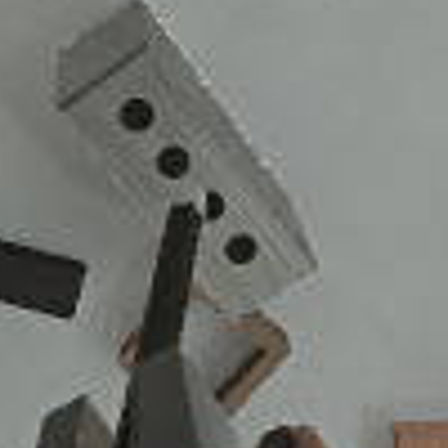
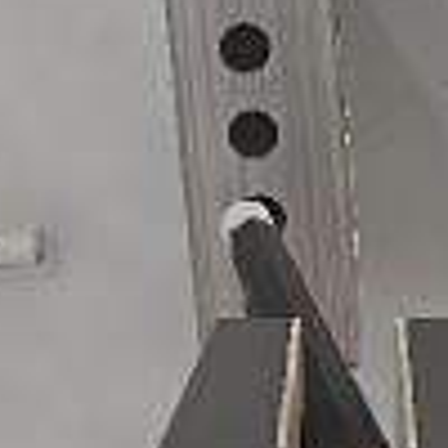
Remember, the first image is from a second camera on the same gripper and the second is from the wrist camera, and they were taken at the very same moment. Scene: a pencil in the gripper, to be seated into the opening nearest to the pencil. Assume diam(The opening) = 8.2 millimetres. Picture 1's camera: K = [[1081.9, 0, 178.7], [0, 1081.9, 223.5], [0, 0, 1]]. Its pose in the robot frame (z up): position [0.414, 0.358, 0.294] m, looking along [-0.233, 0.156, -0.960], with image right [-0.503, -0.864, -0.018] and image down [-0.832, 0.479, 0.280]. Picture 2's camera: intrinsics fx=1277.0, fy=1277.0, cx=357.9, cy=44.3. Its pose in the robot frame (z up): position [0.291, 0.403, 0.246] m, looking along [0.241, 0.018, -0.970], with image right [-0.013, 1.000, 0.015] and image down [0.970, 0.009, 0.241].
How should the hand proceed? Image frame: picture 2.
Tilt the pencil's tail end 11° to the left, pivoting on its leading end. Move the pencil 1.1 mm to the right and 2.7 mm toward the bottom of the picture. Then guide it straight in.
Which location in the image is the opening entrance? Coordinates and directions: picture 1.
x=173, y=162
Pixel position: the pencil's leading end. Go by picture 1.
x=189, y=194
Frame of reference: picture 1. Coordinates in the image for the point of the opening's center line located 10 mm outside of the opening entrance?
x=176, y=178
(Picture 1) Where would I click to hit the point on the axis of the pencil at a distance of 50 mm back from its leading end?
x=163, y=320
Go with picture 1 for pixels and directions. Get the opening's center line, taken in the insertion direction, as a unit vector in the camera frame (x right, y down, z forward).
[-0.08, -0.41, 0.91]
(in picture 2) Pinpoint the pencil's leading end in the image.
x=245, y=224
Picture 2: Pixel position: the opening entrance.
x=261, y=220
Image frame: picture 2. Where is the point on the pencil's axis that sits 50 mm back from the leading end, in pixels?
x=292, y=332
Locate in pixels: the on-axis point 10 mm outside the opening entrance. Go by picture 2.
x=256, y=234
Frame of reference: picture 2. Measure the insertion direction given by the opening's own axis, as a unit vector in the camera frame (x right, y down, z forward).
[0.00, -0.07, 1.00]
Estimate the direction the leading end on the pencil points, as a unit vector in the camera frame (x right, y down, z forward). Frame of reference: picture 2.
[-0.19, -0.10, 0.98]
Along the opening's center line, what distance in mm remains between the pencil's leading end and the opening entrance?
Unclear from this far: about 0 to 20 mm. A closer look would settle it.
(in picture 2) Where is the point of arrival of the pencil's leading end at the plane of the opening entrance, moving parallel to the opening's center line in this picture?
x=254, y=203
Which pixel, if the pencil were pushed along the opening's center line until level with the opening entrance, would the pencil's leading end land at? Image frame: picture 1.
x=183, y=169
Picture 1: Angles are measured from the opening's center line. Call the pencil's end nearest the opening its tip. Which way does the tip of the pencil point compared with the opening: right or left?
Right
